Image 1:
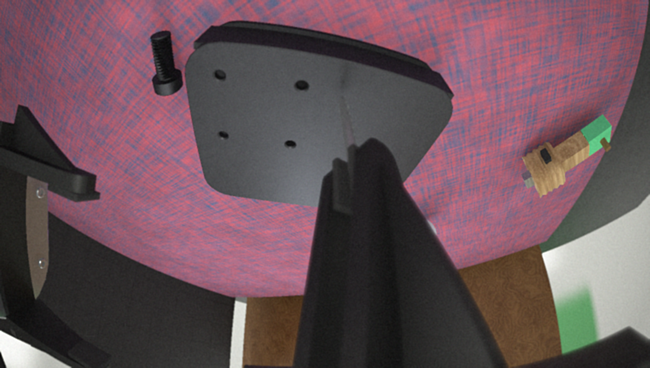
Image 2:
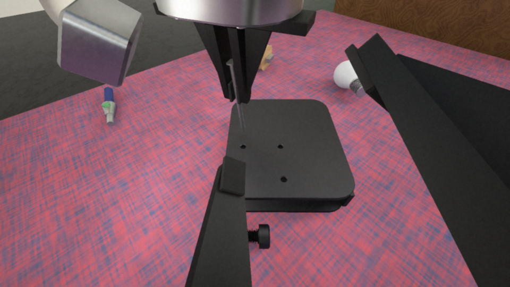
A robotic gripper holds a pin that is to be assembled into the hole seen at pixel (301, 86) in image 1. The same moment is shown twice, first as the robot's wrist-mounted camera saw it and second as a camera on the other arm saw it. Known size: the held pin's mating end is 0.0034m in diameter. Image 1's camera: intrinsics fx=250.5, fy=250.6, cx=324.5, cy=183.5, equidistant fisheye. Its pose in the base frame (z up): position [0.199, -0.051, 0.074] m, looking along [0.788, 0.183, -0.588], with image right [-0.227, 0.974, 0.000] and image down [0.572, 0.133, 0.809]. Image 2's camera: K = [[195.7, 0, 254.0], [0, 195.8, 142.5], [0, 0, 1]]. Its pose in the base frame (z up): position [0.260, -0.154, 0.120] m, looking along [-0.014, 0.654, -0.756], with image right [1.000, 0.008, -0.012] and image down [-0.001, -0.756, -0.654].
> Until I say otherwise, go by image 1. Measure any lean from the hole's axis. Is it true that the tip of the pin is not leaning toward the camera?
Yes
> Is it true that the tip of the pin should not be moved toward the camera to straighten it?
No
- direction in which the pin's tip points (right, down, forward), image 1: [-0.05, -0.77, 0.64]
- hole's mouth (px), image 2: [243, 146]
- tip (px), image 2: [244, 132]
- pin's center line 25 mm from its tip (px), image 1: [349, 138]
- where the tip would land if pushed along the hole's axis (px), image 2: [244, 133]
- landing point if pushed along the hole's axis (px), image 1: [341, 94]
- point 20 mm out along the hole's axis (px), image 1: [297, 120]
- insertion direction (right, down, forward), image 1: [0.00, -0.81, 0.59]
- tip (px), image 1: [341, 95]
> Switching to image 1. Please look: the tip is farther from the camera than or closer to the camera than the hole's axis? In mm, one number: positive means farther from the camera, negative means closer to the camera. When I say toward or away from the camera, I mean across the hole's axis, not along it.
+3
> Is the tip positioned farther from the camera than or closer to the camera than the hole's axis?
farther
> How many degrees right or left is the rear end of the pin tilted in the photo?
3° right.
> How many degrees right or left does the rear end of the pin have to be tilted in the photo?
3° left.
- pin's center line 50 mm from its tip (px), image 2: [235, 81]
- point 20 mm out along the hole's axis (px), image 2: [241, 129]
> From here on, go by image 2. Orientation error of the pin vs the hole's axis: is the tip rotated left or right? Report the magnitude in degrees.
right, 4°
